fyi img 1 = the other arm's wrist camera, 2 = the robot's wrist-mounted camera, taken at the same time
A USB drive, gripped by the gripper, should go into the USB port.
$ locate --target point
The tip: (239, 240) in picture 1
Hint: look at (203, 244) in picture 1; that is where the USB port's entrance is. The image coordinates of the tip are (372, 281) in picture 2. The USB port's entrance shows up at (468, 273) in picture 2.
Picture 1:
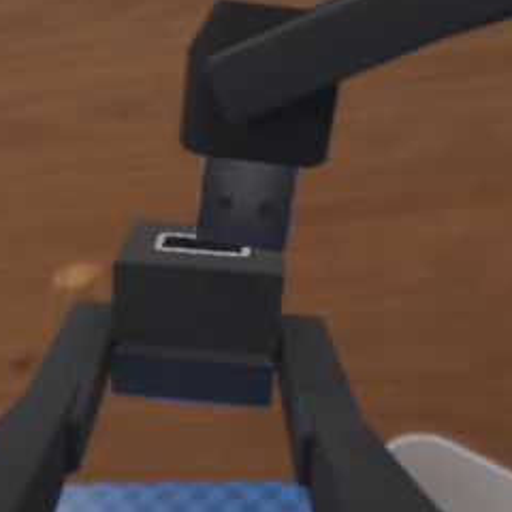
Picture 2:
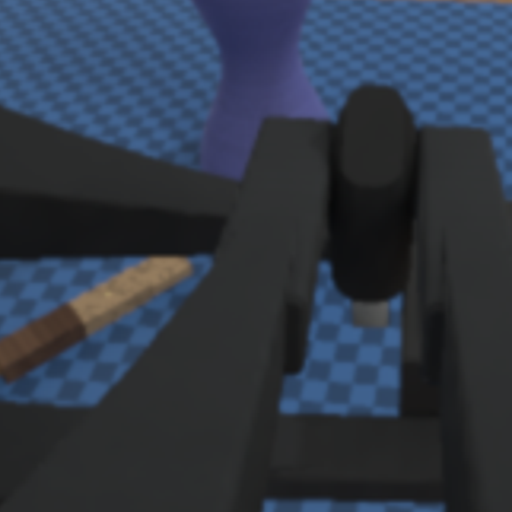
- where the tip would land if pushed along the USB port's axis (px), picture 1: (236, 283)
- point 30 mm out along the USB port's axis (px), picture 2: (487, 123)
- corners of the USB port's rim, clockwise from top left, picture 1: (165, 235), (243, 241), (242, 254), (161, 247)
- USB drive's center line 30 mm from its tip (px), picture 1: (271, 5)
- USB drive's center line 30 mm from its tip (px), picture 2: (373, 133)
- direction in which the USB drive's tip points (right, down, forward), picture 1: [-0.11, 0.94, 0.32]
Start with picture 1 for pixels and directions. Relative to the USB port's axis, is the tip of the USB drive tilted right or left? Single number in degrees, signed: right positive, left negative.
-3
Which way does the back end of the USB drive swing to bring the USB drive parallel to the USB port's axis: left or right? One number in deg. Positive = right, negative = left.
-3
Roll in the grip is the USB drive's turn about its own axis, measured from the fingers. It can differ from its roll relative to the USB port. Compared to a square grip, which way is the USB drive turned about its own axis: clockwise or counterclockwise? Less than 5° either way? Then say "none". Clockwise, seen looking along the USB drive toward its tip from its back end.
none
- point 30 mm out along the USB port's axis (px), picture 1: (214, 46)
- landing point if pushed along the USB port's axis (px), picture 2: (371, 308)
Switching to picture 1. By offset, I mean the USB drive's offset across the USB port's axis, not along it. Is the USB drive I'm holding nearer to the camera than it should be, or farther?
It's nearer than it should be.
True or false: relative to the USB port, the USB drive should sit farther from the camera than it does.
True
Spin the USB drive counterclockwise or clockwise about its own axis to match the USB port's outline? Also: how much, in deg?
0°
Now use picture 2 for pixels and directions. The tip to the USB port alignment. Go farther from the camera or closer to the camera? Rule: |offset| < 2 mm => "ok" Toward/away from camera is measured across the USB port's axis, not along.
farther
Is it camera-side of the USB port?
Yes.
